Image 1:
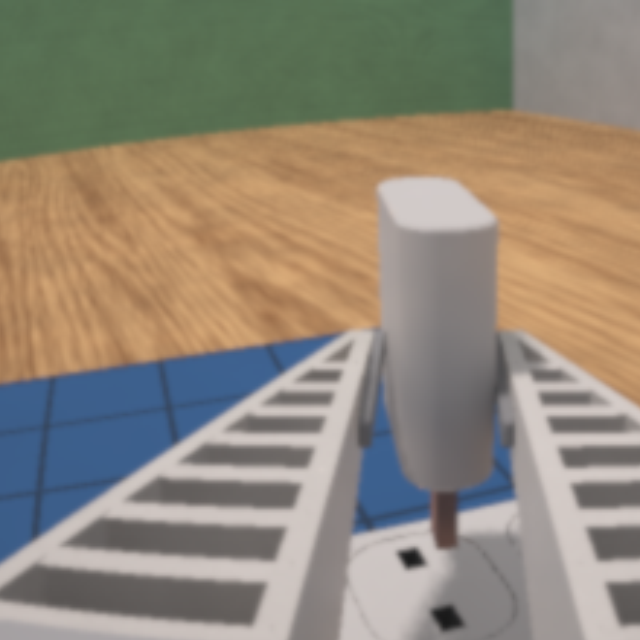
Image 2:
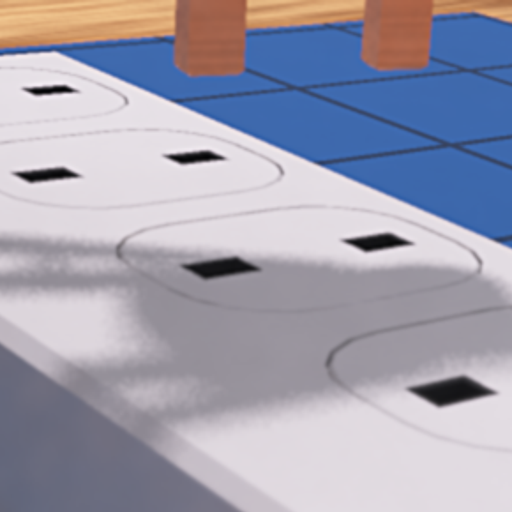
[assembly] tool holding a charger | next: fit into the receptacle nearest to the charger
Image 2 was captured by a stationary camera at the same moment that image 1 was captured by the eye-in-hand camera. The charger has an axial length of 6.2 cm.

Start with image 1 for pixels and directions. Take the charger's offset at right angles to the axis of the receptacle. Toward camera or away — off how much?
2 mm toward the camera.

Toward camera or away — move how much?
2 mm away from the camera.

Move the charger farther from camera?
Yes

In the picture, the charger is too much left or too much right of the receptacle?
Too much right

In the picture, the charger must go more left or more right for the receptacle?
More left

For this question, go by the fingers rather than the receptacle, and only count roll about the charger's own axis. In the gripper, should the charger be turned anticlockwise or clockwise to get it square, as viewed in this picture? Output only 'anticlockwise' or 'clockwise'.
clockwise

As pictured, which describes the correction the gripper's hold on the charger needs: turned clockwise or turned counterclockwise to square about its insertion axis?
It needs to be turned clockwise.

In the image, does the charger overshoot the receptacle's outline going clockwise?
Yes.
